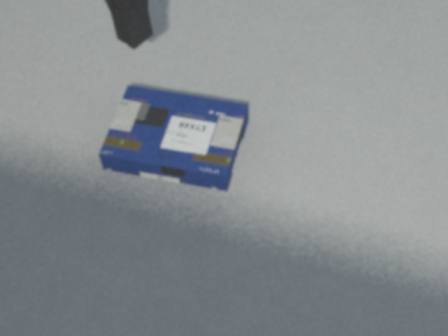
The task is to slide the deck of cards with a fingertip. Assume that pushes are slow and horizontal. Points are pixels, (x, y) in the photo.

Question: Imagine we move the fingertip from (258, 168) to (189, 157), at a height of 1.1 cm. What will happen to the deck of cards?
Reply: It slides, and turns clockwise by about 20° (seen from above).
